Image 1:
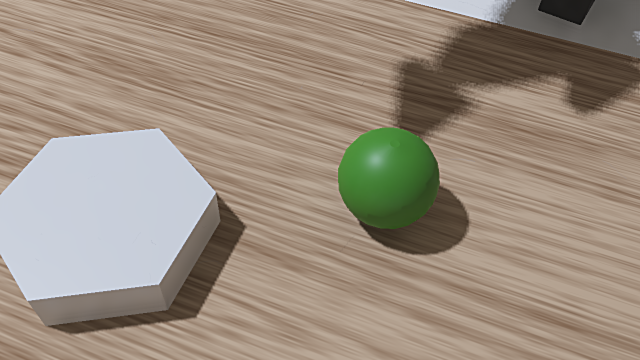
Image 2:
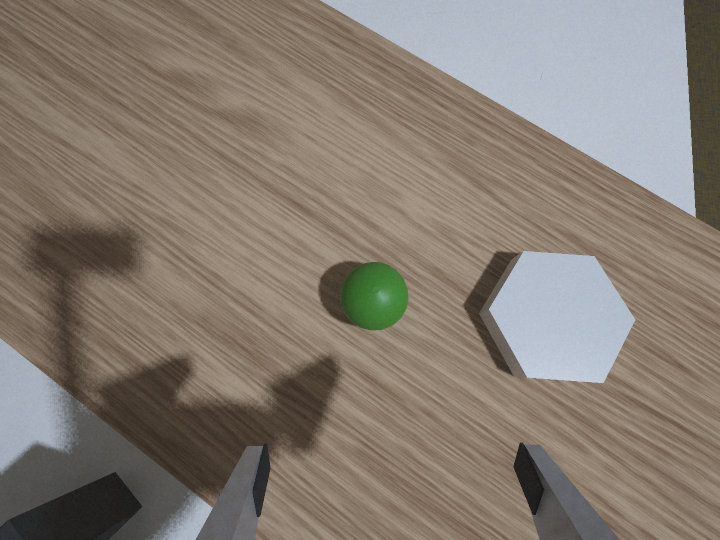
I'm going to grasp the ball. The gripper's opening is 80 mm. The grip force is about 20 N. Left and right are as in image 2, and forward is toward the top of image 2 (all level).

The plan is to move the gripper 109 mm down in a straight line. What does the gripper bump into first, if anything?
Nothing
